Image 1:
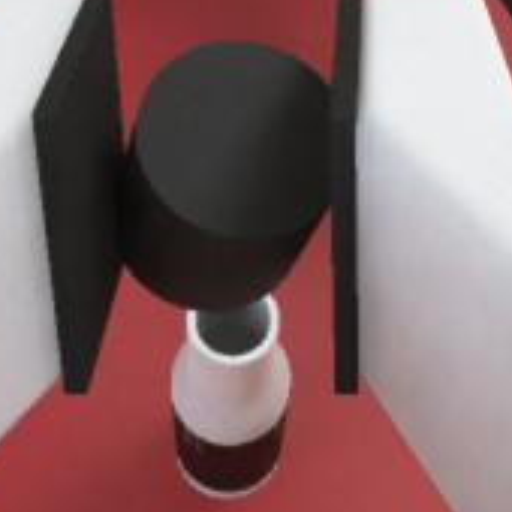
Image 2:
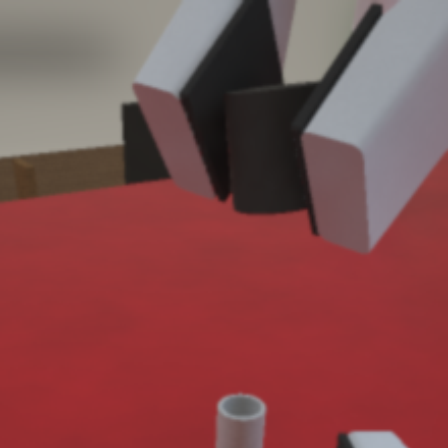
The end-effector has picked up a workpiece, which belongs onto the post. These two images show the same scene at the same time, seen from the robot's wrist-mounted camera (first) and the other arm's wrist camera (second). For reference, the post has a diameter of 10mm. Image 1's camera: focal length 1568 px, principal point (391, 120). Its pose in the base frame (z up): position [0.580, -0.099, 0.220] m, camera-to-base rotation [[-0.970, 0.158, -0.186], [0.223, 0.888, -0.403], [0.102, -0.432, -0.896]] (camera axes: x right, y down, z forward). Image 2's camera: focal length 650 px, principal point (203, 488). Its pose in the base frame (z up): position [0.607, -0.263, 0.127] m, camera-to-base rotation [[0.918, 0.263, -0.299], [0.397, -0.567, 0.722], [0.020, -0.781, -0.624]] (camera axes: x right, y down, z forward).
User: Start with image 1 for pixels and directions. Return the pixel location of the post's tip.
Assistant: (233, 319)

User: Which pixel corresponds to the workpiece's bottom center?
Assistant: (207, 221)

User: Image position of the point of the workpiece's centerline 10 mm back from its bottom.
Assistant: (228, 175)

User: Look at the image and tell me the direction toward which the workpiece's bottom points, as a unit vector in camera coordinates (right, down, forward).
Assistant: [-0.26, 0.42, 0.87]

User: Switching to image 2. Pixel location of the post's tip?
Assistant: (241, 406)

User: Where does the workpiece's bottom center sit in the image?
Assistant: (280, 204)

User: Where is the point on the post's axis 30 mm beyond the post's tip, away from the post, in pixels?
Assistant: (251, 262)

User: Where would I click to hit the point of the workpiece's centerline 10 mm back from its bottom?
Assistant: (277, 140)

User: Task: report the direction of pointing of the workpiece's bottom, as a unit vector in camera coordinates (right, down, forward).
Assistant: [0.11, 0.83, 0.54]

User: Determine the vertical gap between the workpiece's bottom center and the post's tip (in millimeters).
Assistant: 39 mm

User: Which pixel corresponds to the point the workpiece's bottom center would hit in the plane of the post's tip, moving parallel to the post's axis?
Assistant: (262, 401)

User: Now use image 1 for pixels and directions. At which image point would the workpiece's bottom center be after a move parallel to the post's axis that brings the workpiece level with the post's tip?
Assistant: (209, 358)

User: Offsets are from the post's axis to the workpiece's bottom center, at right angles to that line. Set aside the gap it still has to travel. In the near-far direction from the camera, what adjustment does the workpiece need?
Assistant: Move it farther from the camera.

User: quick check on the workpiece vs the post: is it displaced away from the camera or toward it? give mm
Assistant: toward the camera, 4 mm

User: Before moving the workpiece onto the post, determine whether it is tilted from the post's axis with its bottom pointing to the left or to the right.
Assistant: left

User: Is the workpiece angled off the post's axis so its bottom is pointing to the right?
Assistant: no

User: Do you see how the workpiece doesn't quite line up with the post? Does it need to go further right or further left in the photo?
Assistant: It needs to go further right.

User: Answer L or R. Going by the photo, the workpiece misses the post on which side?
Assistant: L
